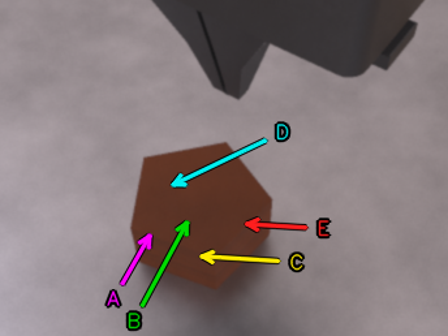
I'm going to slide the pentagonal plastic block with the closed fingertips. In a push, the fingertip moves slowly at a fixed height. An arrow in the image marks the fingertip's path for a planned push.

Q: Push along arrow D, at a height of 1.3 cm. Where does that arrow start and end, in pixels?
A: From [265, 140] to [173, 184]

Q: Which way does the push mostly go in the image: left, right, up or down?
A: left

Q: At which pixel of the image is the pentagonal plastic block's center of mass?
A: [199, 213]

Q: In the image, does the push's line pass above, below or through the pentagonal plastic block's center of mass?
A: Above it

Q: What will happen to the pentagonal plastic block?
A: It slides, and turns counterclockwise by about 35° (seen from above).
